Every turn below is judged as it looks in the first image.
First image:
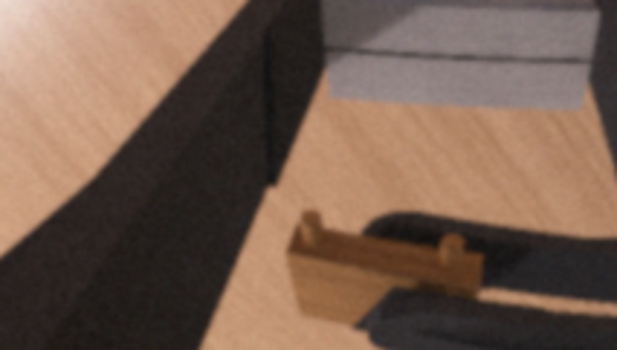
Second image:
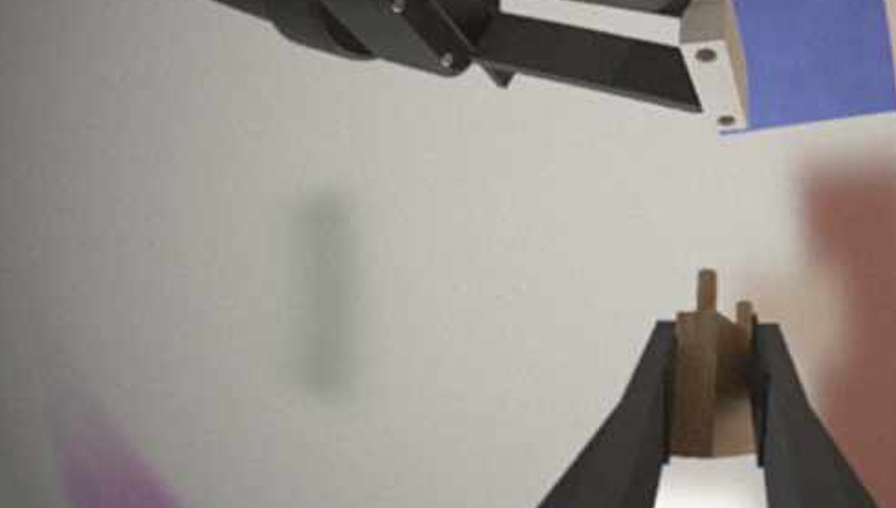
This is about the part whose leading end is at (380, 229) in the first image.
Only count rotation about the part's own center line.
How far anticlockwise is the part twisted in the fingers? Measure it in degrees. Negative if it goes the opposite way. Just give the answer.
-19
